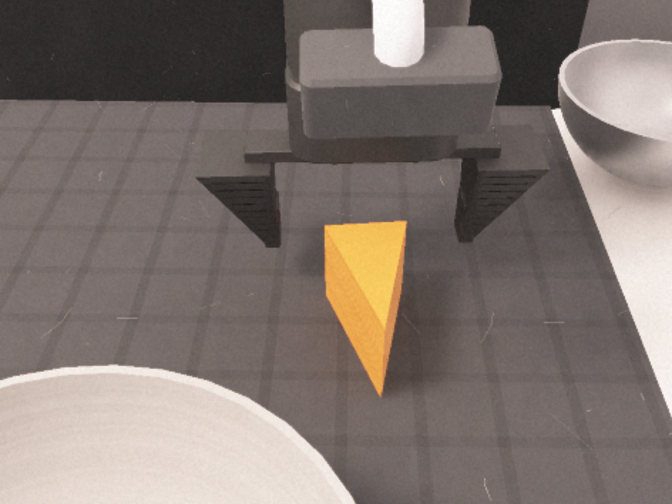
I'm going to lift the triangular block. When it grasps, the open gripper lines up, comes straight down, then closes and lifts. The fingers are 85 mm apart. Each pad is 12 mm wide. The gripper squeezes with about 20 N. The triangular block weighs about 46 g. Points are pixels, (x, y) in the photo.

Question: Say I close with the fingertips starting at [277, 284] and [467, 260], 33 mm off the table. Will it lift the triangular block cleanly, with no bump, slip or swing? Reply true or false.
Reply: true
